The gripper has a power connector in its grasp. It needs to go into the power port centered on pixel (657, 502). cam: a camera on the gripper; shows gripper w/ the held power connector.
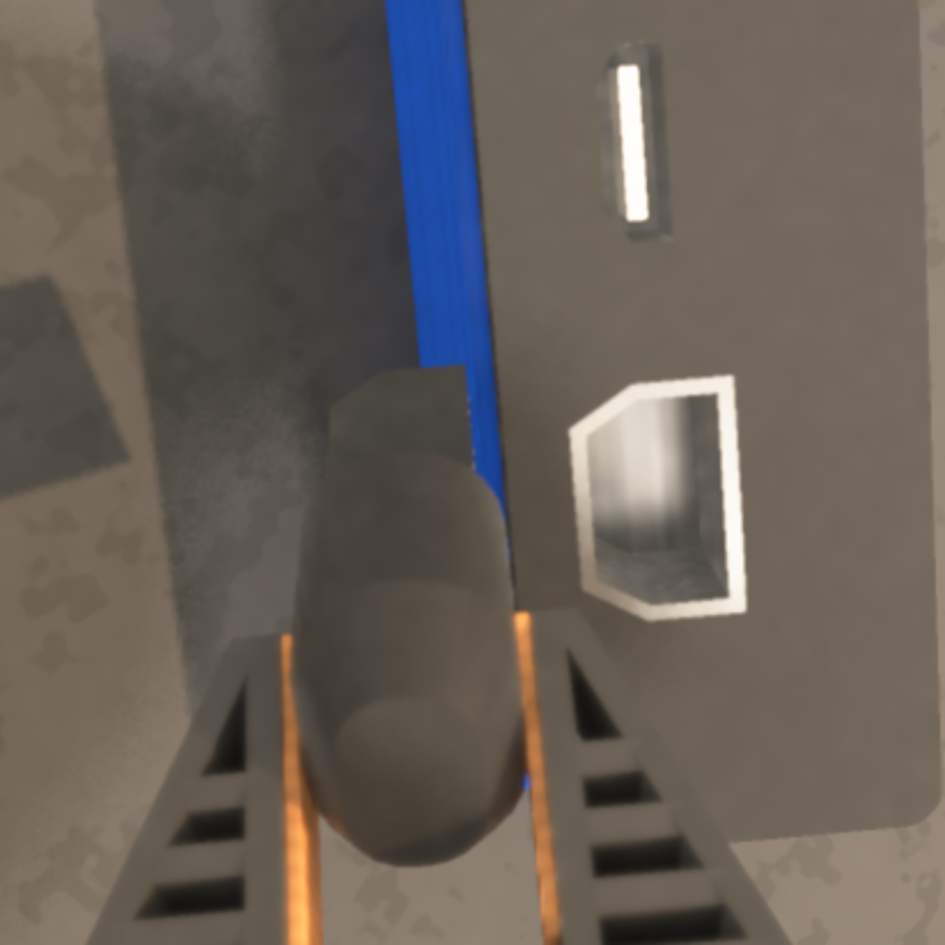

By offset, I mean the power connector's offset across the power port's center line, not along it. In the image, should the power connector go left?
No
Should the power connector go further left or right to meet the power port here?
right
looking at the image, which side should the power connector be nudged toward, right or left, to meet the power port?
right
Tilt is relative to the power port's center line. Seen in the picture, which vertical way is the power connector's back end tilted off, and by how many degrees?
Down, 16°
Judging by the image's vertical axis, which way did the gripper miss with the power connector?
Up
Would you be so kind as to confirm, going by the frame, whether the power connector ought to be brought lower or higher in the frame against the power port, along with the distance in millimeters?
Lower, 3.6 mm
